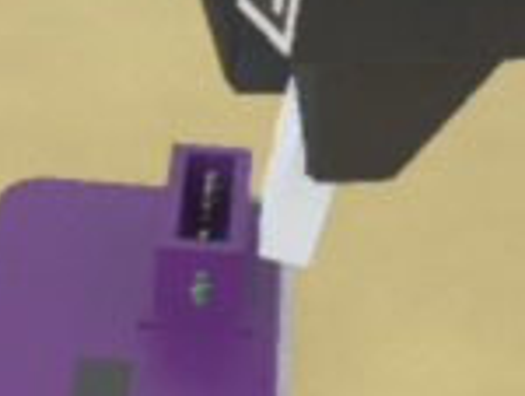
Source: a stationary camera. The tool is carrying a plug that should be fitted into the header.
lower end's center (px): (284, 223)
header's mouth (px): (207, 195)
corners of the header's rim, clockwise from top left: (187, 151), (236, 155), (228, 242), (175, 238)
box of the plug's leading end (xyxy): [258, 181, 307, 269]
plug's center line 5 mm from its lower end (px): (294, 192)
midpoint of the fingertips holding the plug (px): (305, 131)
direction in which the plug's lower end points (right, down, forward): [-0.29, 0.89, 0.34]
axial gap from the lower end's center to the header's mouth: 2.4 mm
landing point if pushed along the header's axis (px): (282, 238)
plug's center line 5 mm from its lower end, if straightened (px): (286, 193)
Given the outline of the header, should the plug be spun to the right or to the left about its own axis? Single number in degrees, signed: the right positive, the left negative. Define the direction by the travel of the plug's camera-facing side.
0.5
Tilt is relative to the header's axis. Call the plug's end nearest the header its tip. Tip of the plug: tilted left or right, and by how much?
Left by 11.5°
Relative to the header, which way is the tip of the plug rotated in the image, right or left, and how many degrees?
Left, 11.5 degrees
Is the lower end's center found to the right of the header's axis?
yes
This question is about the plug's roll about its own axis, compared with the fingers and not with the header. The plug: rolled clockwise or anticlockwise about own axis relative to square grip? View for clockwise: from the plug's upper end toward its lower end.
clockwise
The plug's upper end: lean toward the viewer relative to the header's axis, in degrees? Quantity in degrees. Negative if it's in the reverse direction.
-5.5
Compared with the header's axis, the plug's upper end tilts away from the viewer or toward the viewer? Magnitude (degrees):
away, 5.5 degrees
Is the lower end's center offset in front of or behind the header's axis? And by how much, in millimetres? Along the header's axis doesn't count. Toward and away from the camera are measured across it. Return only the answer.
in front, 10.2 mm
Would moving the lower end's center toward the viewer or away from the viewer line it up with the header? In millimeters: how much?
away, 10.2 mm
